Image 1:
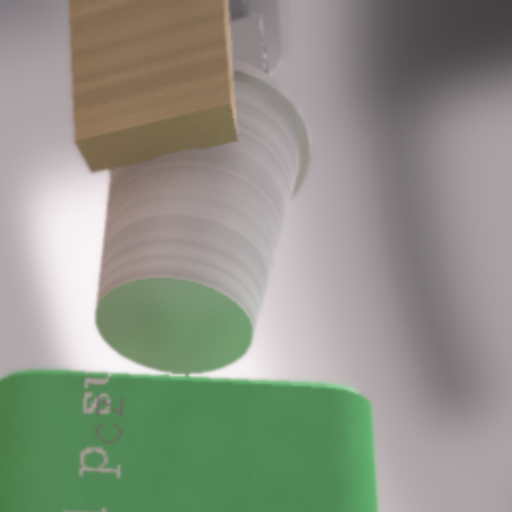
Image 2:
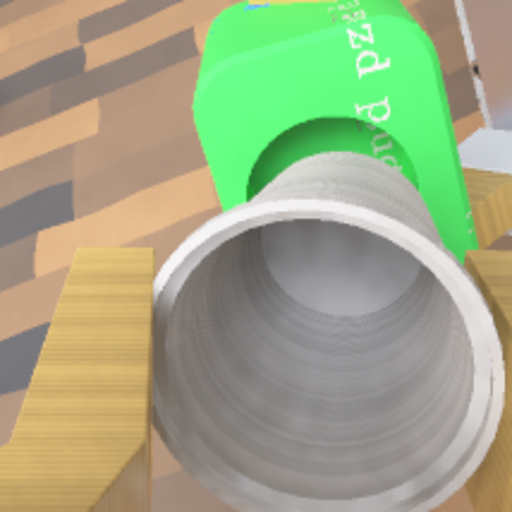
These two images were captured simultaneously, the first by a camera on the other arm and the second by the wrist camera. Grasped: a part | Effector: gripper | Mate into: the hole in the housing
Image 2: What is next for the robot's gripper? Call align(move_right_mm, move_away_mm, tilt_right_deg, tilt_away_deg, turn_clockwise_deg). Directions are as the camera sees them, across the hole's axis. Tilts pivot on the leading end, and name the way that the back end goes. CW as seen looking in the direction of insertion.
align(-0.2, 0.9, 8, 8, 0)

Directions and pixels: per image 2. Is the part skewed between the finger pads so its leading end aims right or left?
Right
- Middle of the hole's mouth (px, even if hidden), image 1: (163, 426)
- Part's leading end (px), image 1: (172, 330)
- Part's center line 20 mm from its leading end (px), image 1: (191, 230)
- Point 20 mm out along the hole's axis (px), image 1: (166, 303)
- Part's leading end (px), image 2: (341, 237)
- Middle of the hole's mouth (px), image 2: (331, 197)
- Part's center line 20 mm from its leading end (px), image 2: (328, 298)
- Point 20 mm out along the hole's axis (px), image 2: (344, 260)
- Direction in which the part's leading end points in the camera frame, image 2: [0.22, -0.26, 0.94]
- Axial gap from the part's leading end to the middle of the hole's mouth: 15.3 mm
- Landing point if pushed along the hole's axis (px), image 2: (332, 192)
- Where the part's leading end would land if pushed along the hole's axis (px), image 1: (170, 426)
